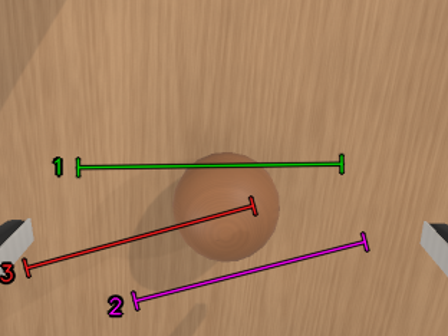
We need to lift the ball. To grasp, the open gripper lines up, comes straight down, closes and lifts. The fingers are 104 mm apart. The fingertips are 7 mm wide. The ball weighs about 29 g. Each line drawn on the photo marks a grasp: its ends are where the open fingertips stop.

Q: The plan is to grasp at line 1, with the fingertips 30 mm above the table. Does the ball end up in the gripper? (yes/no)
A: no
